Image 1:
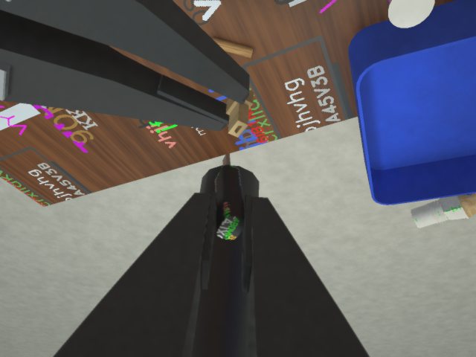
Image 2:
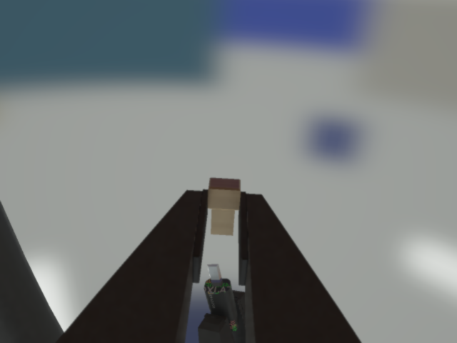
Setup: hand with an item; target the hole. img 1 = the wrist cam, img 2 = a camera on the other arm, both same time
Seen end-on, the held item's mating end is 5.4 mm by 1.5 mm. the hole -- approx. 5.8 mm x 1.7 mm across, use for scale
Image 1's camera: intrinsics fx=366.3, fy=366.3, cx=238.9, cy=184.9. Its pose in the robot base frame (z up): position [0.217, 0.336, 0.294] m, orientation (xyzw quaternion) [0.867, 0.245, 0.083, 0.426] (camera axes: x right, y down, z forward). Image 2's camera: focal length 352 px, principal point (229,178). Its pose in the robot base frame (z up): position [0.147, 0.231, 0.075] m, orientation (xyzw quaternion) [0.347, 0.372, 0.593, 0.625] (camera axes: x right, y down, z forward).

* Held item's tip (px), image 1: (225,157)
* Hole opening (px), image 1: (237,129)
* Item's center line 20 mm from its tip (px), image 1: (228,188)
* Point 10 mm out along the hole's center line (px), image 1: (236,144)
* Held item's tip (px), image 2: (212,265)
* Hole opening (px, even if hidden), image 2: (222,231)
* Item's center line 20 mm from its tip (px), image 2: (219,295)
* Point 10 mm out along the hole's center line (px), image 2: (221,248)
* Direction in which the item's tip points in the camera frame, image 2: [-0.15, -0.84, -0.51]
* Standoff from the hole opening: 16.8 mm
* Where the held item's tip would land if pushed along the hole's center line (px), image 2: (213,235)
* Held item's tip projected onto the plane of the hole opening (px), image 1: (228,130)
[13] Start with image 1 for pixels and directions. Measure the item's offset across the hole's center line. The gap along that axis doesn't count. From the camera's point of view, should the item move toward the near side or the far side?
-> Toward the near side.
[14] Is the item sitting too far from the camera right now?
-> Yes
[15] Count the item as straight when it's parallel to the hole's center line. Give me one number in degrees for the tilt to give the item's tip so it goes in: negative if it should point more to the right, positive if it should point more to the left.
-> -6°
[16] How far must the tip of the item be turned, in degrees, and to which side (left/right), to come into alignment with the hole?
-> 6 degrees, right
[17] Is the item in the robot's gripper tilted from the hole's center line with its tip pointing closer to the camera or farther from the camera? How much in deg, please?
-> 10° farther
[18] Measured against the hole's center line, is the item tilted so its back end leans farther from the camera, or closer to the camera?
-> Closer
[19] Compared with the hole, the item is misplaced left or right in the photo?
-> Left
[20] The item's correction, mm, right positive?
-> 4.5 mm
